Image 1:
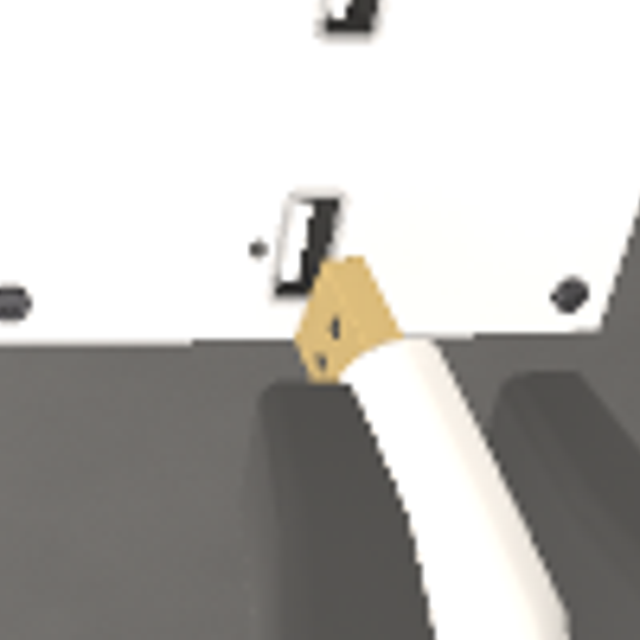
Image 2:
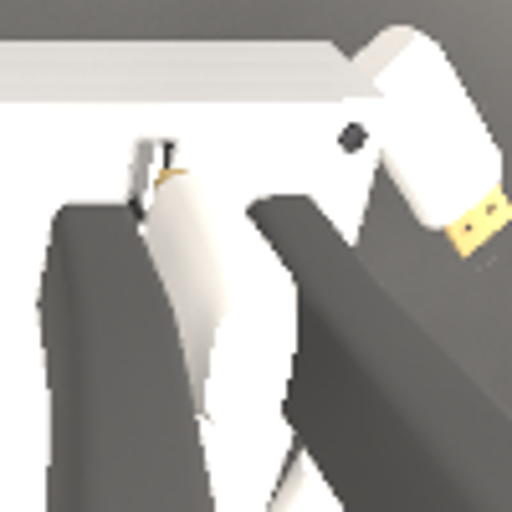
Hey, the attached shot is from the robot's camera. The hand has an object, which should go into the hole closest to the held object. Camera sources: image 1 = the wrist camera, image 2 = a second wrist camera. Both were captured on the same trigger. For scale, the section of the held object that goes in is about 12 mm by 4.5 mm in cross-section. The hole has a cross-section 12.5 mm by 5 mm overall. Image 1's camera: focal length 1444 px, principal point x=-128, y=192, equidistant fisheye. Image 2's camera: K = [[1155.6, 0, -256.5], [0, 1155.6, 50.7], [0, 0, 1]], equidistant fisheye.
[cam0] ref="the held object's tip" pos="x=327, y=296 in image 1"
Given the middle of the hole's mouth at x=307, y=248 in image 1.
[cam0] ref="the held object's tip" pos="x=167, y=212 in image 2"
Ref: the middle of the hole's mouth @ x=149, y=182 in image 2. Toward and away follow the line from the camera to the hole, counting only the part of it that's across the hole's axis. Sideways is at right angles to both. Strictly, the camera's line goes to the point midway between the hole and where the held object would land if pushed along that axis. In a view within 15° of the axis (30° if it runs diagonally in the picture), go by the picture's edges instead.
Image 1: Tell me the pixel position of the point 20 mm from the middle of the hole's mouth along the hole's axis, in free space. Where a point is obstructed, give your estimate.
x=358, y=375
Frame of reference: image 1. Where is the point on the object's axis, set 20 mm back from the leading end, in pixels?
x=405, y=464
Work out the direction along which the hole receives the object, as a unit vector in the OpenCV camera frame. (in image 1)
[0.00, -0.55, 0.84]
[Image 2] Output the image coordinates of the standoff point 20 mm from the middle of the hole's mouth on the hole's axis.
x=197, y=264
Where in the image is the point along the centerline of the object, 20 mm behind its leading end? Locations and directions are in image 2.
x=197, y=266
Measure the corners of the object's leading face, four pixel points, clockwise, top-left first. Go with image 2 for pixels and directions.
x=155, y=166, x=189, y=168, x=178, y=256, x=145, y=255
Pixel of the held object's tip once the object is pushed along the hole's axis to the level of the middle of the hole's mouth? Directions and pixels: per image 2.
x=149, y=181
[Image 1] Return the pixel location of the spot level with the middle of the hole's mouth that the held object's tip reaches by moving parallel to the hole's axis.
x=307, y=249
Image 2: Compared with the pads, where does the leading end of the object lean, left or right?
Right
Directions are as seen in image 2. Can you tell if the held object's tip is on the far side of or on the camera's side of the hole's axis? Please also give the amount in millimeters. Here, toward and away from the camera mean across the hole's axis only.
0.1 mm to the camera's side
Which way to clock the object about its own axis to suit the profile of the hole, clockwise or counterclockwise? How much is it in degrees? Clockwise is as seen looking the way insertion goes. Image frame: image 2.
0°
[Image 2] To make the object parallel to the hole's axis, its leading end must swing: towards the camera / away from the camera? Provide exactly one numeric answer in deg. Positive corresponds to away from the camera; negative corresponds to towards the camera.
-17
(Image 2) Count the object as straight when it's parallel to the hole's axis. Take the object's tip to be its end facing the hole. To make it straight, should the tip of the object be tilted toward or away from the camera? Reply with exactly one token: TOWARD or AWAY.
TOWARD
